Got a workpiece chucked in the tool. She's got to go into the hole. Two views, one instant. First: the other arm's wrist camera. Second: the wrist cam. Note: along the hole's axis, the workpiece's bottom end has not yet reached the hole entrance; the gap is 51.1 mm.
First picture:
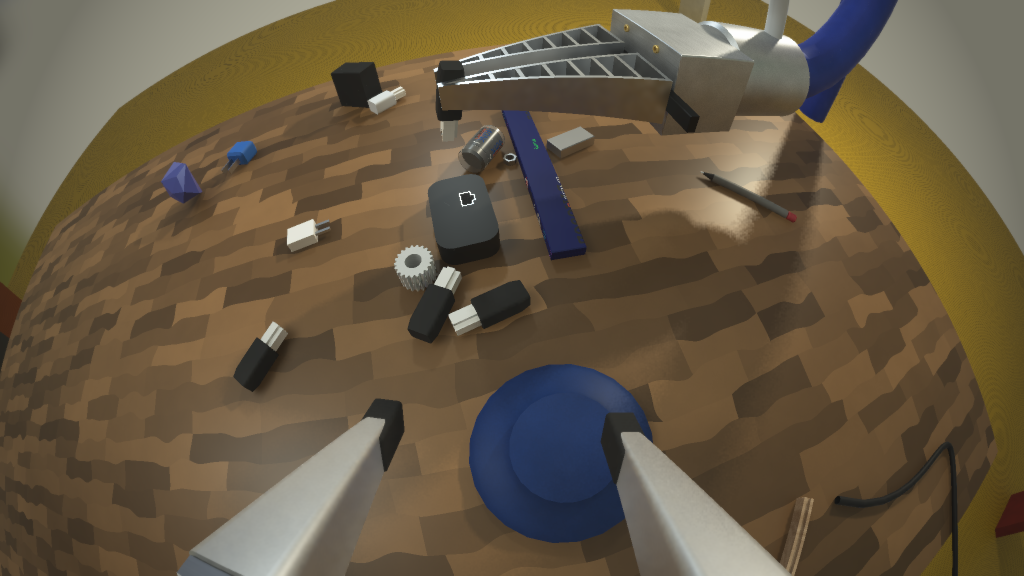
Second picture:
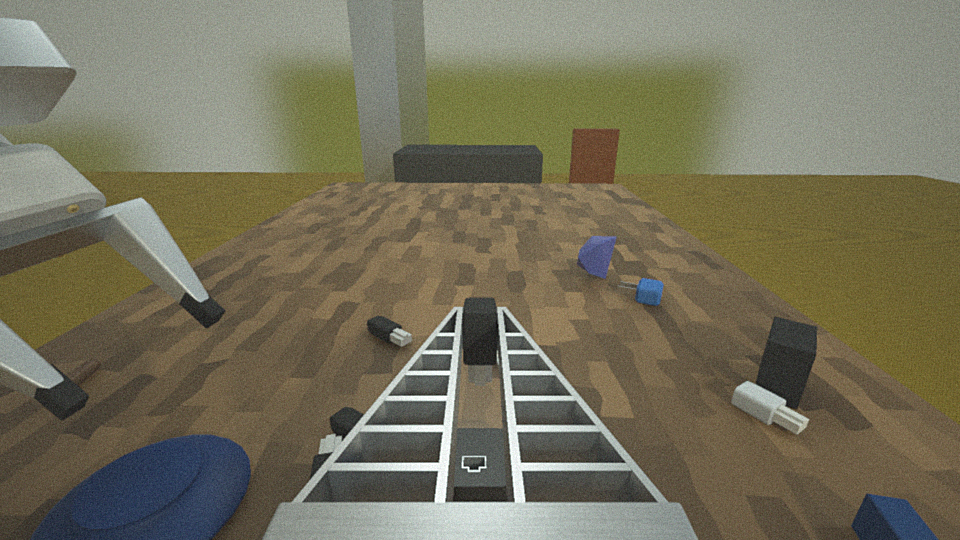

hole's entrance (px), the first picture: (466, 198)
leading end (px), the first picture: (447, 136)
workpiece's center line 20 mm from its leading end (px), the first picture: (448, 106)
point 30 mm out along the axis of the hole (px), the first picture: (460, 164)
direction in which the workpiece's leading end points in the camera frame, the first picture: [-0.15, 0.56, 0.81]
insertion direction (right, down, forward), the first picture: [0.03, 0.53, 0.85]
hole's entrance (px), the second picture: (474, 462)
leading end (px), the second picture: (480, 377)
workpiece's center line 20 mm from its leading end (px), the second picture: (480, 348)
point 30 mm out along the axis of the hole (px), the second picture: (473, 417)
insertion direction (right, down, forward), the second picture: [0.00, 0.92, 0.38]
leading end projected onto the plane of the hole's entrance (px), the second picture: (480, 455)
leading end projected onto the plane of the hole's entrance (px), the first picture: (458, 197)
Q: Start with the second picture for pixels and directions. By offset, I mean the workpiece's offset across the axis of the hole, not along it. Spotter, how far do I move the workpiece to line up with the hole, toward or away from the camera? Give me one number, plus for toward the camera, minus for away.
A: +4.7 mm
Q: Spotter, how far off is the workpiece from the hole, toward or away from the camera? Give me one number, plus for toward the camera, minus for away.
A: -4.7 mm
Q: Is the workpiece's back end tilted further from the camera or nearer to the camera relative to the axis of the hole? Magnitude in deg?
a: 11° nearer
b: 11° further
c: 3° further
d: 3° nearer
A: a
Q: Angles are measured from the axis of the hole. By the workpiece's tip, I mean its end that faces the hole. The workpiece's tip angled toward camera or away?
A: away
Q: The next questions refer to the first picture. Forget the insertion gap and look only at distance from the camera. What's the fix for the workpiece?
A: Move it toward the camera.
